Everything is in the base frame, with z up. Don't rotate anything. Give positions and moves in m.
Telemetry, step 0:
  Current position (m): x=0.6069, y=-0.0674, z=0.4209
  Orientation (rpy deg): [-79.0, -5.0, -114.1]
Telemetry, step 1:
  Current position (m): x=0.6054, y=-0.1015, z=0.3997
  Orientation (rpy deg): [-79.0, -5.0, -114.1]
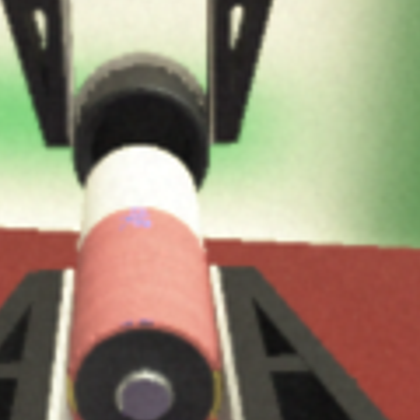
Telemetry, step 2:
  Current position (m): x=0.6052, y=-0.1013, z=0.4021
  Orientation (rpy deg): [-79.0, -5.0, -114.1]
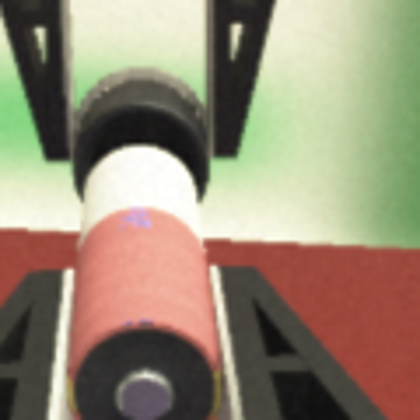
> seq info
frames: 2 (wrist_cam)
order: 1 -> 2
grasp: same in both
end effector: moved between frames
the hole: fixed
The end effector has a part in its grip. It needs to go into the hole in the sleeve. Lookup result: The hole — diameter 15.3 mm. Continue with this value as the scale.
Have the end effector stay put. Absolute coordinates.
x=0.6052, y=-0.1013, z=0.4021
